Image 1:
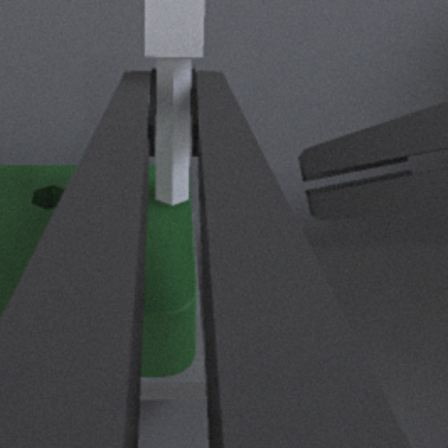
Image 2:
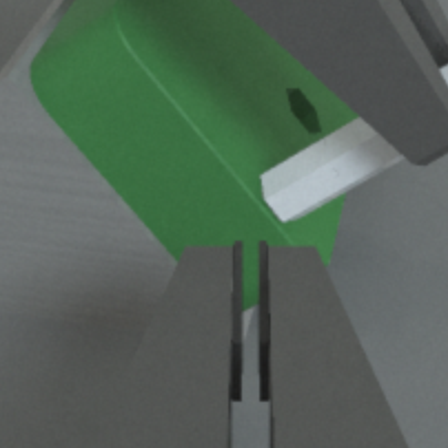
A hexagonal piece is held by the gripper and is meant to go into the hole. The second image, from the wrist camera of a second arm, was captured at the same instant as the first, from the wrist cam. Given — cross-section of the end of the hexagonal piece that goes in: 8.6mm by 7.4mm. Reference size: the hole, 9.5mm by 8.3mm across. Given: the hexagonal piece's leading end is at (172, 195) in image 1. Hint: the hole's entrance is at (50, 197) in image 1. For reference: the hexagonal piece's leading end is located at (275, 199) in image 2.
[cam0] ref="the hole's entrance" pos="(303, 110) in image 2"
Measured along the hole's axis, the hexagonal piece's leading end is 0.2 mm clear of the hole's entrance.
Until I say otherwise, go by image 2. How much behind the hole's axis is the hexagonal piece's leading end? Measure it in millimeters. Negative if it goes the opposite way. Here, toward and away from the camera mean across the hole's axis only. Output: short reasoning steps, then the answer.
Image 2: tip at (275, 199), hole at (303, 110)
Image 1: tip at (172, 195), hole at (50, 197)
Let g be the gap along the axis, d the offset away from image 2's camera, and s the offset downward in image 2
s ≈ 9.4 mm
In image 2 it looks -10.1 mm out along the axis: 0.92 g + 0.38 d - 0.01 s = -10.1
In image 1 it looks 28.0 mm across the axis (right is positive): -0.87 d + 0.49 s = 28.0
Solving: g = 0.2 mm, d = -26.9 mm
Final answer: -26.9

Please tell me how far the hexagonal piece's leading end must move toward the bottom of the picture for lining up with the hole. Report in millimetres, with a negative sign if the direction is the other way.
-9.4
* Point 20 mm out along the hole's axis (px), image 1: (44, 123)
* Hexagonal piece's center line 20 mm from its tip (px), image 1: (173, 121)
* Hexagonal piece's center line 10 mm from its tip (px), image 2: (331, 167)
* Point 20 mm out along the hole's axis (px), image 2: (405, 48)
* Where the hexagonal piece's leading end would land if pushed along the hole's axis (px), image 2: (274, 199)
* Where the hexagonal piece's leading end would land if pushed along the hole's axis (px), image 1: (172, 196)
